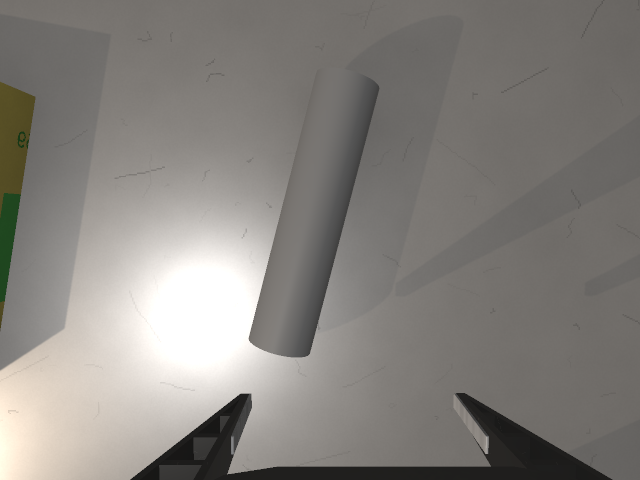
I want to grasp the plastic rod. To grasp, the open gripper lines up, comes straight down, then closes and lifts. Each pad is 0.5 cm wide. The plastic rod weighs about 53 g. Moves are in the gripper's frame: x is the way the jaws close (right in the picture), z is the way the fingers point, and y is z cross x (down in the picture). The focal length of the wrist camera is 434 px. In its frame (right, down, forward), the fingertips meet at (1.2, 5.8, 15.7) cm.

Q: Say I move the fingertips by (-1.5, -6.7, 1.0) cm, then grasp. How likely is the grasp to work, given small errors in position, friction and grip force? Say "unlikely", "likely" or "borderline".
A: unlikely

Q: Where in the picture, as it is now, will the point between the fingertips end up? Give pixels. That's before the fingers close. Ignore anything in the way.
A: (311, 216)

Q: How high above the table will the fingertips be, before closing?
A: 2.5 cm

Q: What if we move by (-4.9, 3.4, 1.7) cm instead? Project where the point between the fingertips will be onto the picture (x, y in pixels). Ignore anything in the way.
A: (228, 467)
